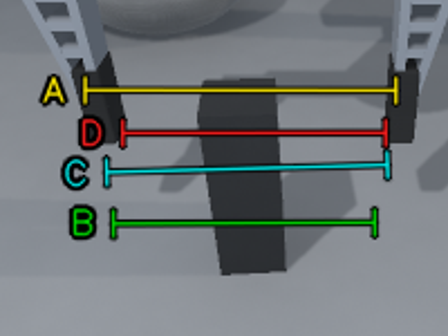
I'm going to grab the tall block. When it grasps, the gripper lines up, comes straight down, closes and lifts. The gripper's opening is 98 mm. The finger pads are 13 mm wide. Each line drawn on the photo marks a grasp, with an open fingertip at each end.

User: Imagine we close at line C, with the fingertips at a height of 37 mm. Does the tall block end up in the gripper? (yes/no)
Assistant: yes
